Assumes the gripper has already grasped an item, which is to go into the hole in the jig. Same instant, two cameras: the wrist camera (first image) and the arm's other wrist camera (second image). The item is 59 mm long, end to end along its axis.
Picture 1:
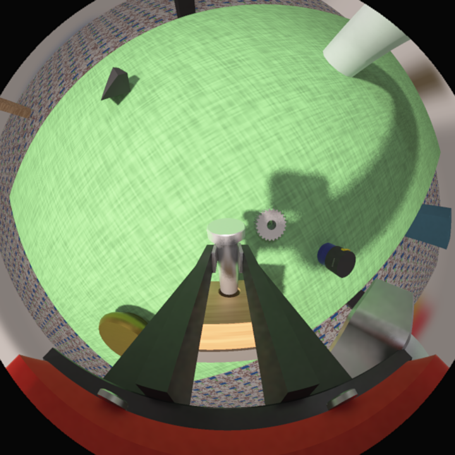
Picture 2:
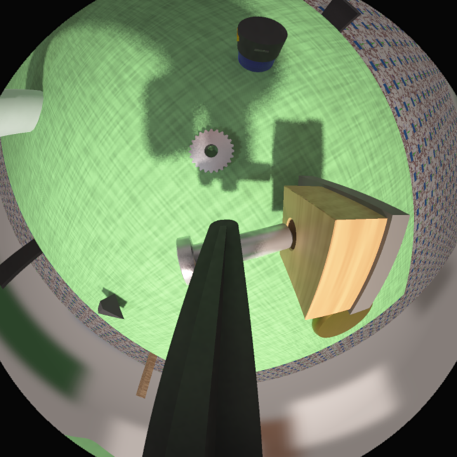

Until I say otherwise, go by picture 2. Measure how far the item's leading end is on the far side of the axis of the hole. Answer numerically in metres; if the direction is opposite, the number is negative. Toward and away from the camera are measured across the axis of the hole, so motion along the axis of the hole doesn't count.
-0.0003
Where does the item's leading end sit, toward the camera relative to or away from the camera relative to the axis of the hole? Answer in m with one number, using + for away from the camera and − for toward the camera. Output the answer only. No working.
-0.0003
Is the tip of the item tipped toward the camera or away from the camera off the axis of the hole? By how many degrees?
Away, 14°
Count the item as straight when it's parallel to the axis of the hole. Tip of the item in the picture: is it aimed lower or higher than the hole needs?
higher
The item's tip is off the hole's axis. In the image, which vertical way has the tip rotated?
Up
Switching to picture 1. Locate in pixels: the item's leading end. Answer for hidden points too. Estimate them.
[229, 289]
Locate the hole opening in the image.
[229, 291]
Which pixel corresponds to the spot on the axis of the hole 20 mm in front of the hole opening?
[229, 270]
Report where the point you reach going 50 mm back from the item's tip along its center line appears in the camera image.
[226, 237]
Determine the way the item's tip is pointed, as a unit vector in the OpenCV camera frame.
[0.04, 0.89, 0.46]
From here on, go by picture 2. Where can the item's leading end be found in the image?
[286, 235]
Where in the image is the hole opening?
[290, 234]
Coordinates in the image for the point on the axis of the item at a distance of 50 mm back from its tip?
[199, 257]
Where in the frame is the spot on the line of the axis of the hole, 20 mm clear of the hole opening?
[256, 236]
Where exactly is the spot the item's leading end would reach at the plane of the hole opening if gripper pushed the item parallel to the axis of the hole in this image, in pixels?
[290, 235]
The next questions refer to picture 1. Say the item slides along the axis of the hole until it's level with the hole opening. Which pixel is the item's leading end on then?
[229, 291]
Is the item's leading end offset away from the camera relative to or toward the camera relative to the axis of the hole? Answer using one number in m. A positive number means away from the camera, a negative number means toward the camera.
-0.0004
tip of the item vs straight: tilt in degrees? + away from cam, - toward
+17°
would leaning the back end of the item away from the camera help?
yes
